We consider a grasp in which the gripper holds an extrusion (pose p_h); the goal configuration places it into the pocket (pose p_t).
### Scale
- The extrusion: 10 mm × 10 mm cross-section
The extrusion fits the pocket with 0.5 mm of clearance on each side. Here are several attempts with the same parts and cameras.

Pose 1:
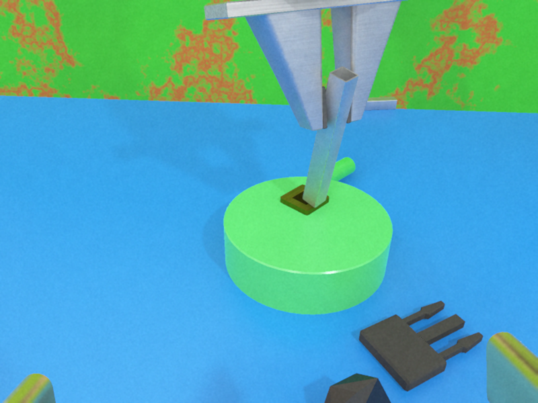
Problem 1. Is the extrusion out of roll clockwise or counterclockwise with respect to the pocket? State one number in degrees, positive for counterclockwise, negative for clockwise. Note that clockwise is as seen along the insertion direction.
-0.8

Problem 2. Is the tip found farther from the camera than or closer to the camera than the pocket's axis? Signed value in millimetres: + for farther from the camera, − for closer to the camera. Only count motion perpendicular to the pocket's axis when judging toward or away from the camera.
-4

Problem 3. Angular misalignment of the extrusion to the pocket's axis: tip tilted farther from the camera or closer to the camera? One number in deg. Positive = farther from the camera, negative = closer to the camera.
12.7

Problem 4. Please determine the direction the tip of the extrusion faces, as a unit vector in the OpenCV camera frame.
[-0.10, 0.69, 0.72]

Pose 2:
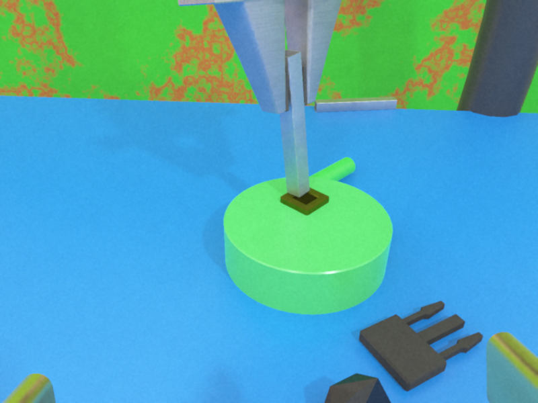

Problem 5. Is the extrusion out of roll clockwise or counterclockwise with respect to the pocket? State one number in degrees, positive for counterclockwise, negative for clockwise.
0.0

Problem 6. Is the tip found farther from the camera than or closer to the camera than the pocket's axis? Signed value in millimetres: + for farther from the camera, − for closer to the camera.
4

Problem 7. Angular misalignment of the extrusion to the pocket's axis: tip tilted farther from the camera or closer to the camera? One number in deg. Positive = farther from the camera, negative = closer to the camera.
1.5

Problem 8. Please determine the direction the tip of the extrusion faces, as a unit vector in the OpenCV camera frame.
[0.10, 0.83, 0.55]

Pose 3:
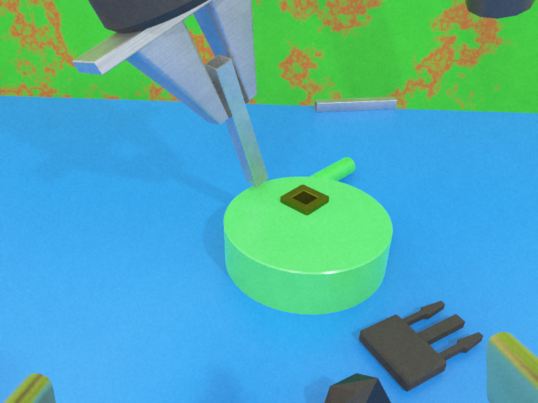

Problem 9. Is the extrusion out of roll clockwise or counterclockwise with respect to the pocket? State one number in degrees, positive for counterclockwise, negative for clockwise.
-5.1

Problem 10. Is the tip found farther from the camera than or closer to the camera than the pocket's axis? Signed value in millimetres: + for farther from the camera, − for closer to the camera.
12

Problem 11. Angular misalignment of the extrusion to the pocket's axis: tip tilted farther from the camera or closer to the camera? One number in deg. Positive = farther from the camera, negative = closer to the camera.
15.2

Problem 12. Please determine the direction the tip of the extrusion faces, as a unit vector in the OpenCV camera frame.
[0.22, 0.66, 0.72]

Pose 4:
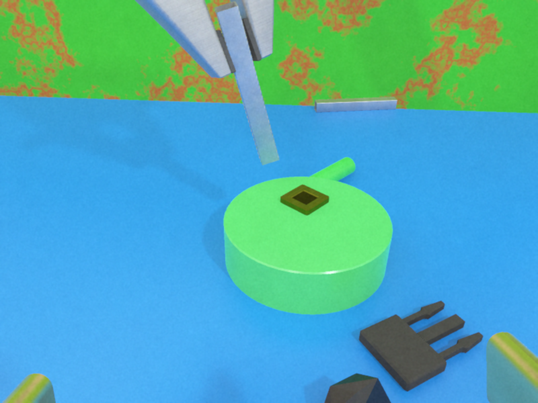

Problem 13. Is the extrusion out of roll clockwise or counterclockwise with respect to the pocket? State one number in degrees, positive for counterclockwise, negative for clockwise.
-35.7

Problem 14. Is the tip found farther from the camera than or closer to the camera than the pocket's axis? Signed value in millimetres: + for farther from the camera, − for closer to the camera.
-6

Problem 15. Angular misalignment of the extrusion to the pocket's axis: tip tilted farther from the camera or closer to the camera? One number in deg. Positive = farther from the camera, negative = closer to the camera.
5.7

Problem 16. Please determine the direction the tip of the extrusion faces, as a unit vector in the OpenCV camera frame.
[0.24, 0.77, 0.59]

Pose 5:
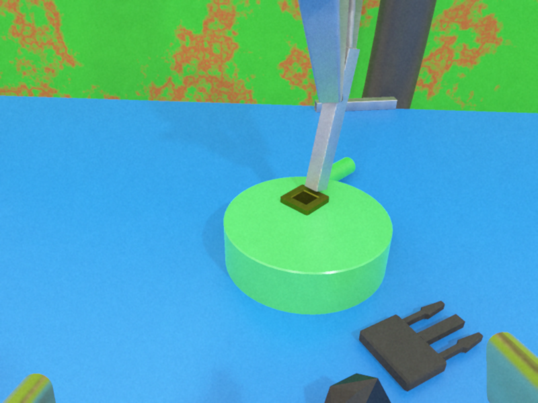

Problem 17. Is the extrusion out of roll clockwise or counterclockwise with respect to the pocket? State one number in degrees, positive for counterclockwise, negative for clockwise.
-3.7

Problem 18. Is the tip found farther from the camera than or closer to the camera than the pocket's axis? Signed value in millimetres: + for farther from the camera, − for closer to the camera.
9

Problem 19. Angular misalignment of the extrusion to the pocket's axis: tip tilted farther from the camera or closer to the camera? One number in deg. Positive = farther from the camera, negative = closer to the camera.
-11.3

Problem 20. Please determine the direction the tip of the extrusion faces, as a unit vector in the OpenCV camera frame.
[-0.17, 0.91, 0.37]

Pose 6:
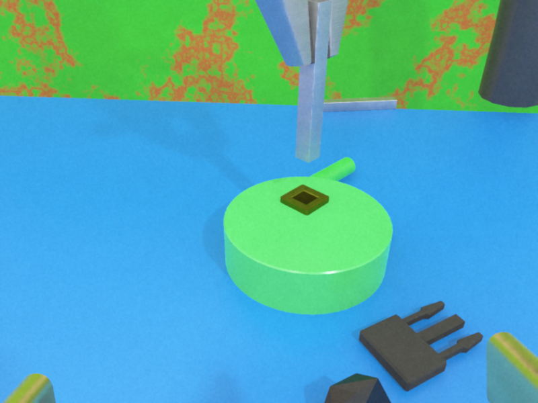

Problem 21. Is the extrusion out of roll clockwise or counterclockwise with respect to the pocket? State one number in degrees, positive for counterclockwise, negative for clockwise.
0.0

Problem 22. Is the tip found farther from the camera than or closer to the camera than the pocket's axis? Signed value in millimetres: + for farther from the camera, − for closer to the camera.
0

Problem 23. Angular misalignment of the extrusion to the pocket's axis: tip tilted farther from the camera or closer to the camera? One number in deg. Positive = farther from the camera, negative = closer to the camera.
0.0

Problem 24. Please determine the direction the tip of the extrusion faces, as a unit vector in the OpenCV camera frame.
[-0.01, 0.84, 0.54]

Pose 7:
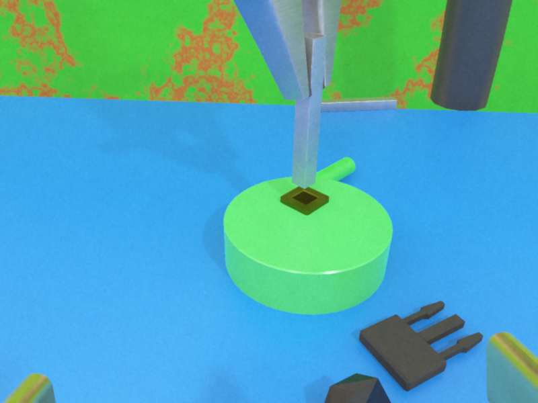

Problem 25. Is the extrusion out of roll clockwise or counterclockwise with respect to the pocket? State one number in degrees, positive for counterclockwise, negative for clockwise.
-0.6

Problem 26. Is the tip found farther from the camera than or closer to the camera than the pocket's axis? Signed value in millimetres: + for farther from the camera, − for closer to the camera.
-2

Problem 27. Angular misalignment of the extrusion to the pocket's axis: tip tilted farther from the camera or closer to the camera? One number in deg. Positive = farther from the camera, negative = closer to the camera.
0.0

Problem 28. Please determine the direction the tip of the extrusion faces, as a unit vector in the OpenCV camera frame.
[-0.01, 0.84, 0.54]

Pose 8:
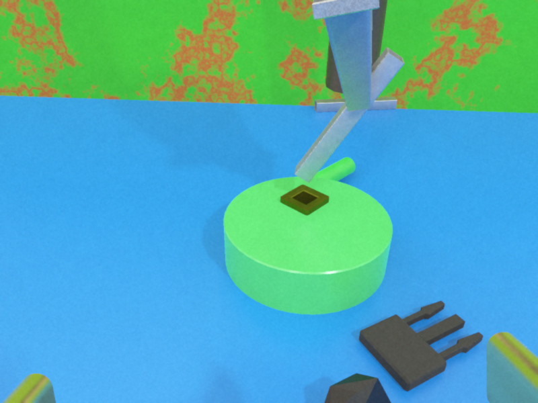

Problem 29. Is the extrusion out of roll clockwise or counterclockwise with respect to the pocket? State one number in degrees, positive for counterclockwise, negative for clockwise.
35.2

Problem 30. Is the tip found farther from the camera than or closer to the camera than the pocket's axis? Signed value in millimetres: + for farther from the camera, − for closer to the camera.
2

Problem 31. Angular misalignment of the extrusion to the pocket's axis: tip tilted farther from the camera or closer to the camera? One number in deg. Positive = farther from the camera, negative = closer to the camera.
1.7

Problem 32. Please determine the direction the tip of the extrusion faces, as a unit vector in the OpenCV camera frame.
[-0.52, 0.68, 0.52]
